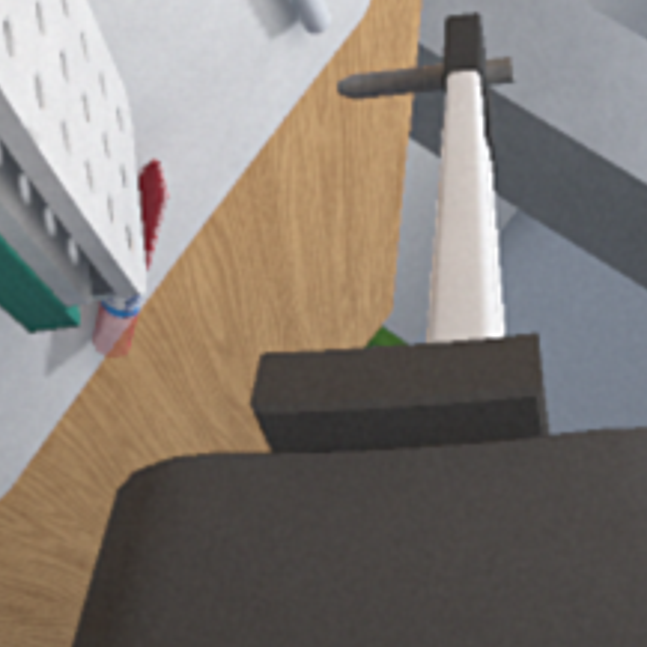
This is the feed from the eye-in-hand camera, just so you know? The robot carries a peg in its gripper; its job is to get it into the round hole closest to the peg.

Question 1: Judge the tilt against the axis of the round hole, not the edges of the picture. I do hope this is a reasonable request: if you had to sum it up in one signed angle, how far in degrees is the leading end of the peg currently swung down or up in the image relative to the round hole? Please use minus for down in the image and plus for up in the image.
+4°

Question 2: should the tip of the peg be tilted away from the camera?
no

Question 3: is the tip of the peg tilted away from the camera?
yes

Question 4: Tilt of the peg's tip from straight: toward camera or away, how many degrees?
Away, 14°
